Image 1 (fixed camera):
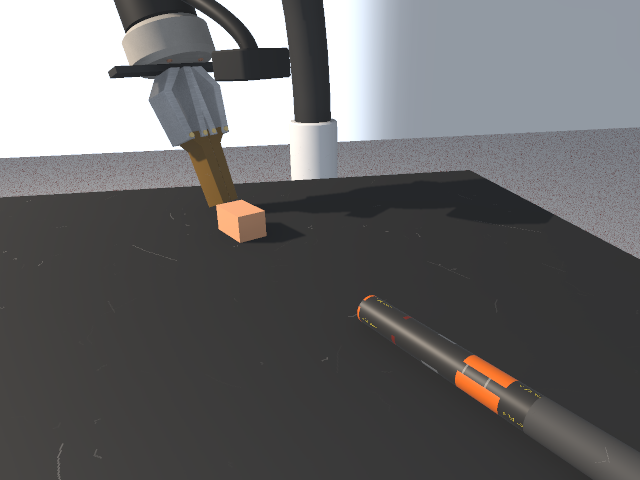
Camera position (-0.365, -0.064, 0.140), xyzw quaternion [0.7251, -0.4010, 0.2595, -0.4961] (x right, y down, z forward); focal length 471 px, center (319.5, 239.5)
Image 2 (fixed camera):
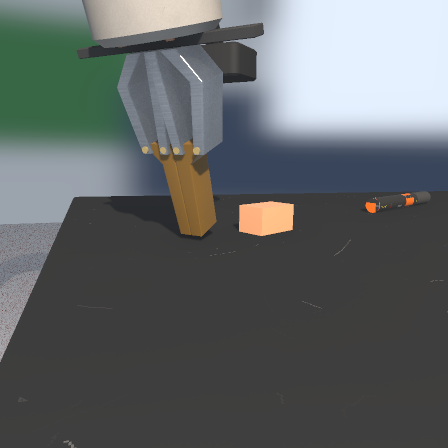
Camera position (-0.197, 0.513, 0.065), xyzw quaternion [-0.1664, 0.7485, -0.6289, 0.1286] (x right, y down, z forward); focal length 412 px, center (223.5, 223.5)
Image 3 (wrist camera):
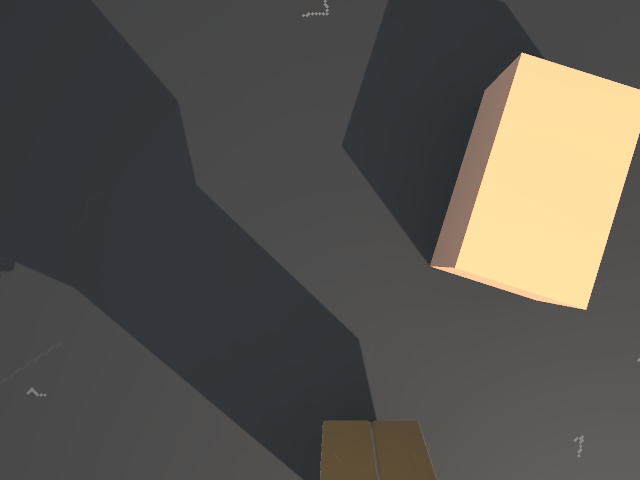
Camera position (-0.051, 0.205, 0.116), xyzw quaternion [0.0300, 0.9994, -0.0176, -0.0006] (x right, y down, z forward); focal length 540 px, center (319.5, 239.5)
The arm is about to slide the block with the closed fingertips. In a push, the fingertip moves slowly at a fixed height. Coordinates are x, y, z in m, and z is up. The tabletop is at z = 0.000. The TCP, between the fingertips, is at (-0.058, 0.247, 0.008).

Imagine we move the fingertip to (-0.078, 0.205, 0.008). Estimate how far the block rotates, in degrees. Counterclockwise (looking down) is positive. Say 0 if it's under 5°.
-11

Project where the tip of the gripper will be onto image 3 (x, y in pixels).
(453, 249)

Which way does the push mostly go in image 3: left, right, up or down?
up

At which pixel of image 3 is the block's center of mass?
(529, 188)
